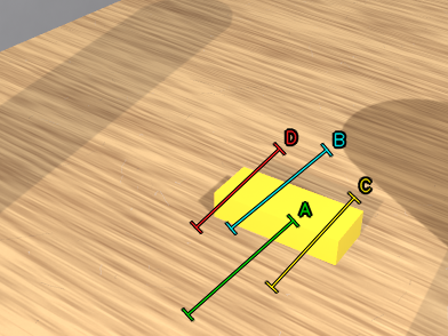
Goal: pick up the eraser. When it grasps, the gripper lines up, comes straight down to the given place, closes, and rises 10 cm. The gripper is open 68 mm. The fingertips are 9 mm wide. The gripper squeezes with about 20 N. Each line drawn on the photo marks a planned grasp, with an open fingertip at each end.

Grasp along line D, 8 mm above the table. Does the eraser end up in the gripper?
Yes
